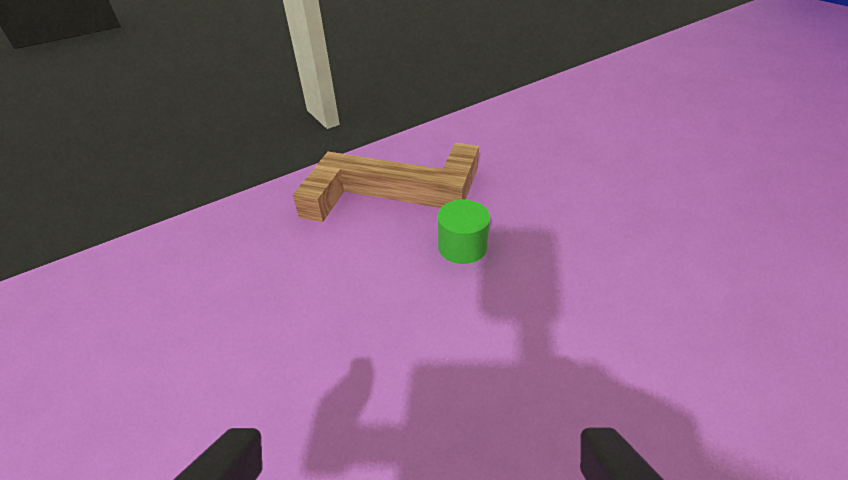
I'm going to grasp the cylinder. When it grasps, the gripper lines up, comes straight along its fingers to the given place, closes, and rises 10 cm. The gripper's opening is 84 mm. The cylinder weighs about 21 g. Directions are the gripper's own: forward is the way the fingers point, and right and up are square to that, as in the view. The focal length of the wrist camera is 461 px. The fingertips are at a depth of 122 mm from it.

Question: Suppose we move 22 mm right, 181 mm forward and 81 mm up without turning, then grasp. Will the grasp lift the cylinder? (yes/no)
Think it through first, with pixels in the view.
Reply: Open fingertips: [396, 185] and [527, 182]
Their height above the table: 39 mm
Way in: clear.
Between the pads: nothing. They close 9 mm to the side of it.
Answer: no

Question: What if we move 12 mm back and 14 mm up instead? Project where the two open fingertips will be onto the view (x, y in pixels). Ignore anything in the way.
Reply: [240, 420] and [597, 420]
